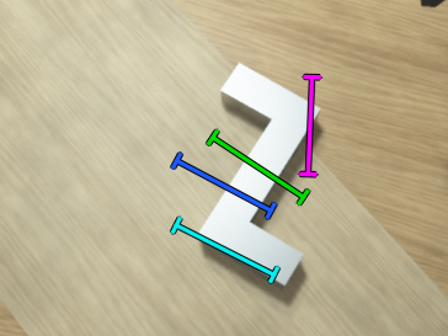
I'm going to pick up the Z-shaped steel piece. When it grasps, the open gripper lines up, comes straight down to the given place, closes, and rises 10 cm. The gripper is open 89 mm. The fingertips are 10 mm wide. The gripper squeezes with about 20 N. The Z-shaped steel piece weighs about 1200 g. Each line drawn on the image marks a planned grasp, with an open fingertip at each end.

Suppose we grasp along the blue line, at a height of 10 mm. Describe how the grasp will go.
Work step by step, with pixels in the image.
Open fingertips: (176, 160) and (270, 210)
Way in: clear.
The fingers overlap it by 12 mm from their tips.
Width at the pads: 32 mm
Once gripped, the pads press on it about 10° from head-on.
Weight: about 1200 g
Center of mass: (260, 174), 23 mm horizontally from the middle of where it's gripped
That's more twist than the pads can resist.
Answer: It swings in the fingers, since they grip too far from its center of mass.
